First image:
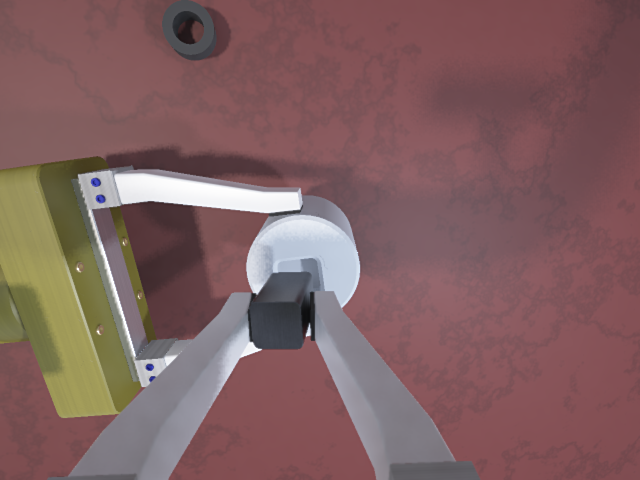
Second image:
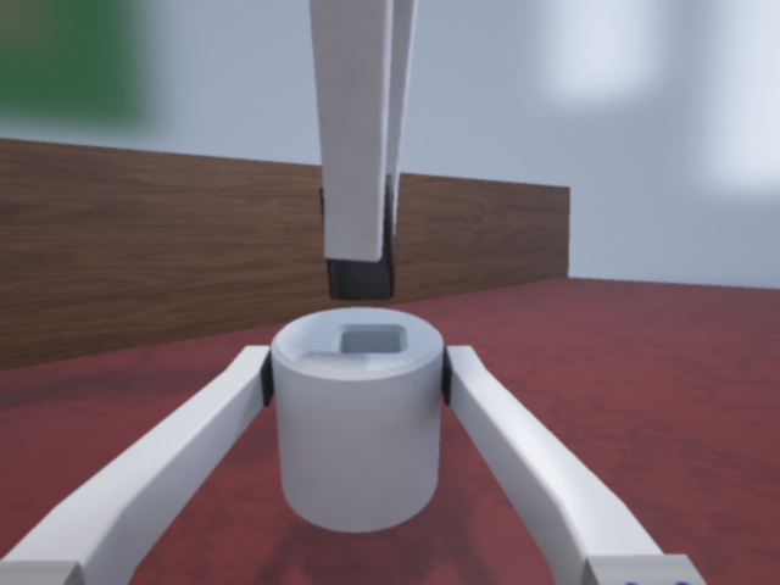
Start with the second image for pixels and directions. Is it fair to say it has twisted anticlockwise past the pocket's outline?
No
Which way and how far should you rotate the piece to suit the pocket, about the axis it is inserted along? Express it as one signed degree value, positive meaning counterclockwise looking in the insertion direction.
+4°
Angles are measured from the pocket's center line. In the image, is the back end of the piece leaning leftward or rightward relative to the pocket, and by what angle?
Leftward, 3°
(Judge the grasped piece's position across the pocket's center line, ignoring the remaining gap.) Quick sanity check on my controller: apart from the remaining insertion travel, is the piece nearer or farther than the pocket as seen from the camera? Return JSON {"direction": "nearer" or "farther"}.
{"direction": "nearer"}
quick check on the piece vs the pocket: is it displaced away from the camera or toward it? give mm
toward the camera, 1.6 mm
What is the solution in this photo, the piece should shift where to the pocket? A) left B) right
B
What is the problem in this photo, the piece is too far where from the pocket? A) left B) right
A
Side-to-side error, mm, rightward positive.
-1.7 mm
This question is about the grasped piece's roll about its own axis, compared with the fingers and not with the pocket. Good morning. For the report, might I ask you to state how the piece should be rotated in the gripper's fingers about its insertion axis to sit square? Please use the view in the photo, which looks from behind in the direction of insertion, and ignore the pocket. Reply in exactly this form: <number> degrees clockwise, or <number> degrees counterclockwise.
4 degrees clockwise
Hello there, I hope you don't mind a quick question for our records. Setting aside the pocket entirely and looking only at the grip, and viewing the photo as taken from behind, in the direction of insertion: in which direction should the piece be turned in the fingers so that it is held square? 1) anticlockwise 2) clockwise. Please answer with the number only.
2
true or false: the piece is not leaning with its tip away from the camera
false
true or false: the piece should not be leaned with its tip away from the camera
true
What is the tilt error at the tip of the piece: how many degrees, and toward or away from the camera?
5° away from the camera
